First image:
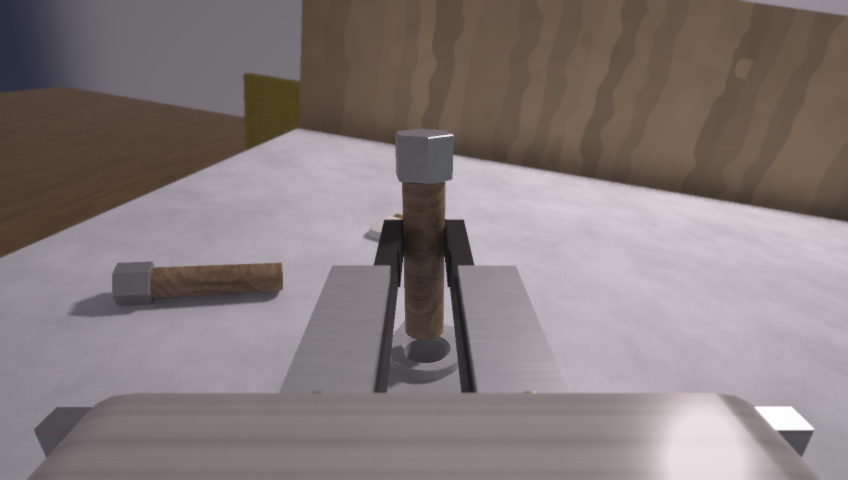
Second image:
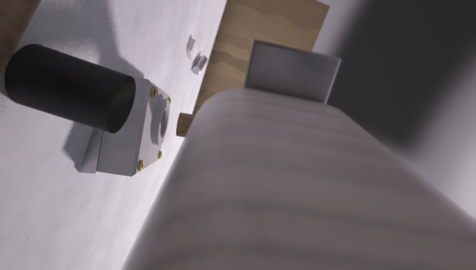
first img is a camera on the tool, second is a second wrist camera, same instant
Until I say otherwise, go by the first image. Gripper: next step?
It's lined up and straight, so push it straight in.
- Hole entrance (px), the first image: x=425, y=347
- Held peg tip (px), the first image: x=424, y=329
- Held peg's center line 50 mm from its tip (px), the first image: x=423, y=215
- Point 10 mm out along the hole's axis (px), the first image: x=425, y=327
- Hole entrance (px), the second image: x=164, y=122
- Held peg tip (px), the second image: x=178, y=124
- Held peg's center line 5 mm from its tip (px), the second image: x=186, y=125
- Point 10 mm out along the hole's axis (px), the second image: x=179, y=125
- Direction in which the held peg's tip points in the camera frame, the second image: [-0.98, -0.16, -0.11]
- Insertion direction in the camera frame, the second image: [-0.98, -0.17, -0.11]
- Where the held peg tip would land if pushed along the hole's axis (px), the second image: x=164, y=121
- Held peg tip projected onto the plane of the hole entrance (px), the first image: x=424, y=347
